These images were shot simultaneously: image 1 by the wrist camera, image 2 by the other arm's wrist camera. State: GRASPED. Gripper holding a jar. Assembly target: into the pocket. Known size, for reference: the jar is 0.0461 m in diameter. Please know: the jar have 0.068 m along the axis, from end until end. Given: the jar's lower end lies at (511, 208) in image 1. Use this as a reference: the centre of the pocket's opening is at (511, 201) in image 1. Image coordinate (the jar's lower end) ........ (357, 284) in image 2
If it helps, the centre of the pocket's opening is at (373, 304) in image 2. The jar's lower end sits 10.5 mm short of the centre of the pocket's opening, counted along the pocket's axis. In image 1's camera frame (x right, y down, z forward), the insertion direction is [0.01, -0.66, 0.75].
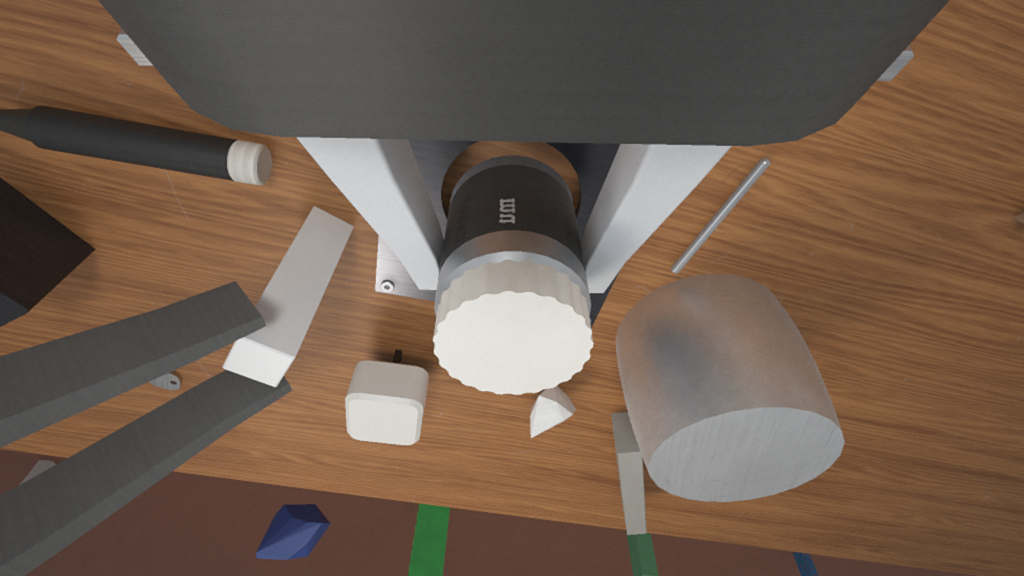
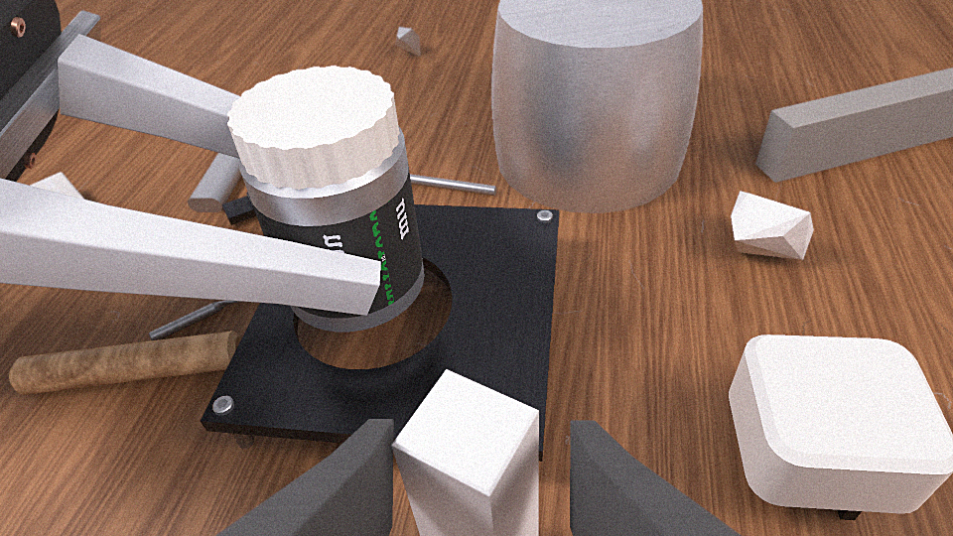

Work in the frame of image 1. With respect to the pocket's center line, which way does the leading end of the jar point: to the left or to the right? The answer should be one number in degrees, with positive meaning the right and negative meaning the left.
-1.2
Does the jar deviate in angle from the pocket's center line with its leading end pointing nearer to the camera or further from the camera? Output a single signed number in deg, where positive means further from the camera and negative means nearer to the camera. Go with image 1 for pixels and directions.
-1.1
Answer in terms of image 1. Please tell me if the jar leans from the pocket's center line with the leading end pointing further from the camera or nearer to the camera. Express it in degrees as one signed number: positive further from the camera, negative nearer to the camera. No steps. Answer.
-1.1
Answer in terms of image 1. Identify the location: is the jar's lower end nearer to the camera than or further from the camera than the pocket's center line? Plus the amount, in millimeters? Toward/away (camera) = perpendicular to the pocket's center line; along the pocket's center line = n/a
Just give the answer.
3 mm nearer
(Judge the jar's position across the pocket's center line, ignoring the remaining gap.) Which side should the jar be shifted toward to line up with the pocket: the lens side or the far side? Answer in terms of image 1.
the far side
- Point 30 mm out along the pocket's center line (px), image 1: (509, 246)
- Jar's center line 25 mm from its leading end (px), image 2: (343, 228)
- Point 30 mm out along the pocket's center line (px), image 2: (356, 241)
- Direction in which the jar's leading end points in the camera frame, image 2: [0.04, 0.73, 0.68]
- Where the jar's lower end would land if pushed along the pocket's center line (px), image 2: (363, 304)
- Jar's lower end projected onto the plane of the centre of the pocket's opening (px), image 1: (511, 193)
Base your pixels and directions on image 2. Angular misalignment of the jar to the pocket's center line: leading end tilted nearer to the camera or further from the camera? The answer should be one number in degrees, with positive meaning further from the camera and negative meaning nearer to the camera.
-0.8
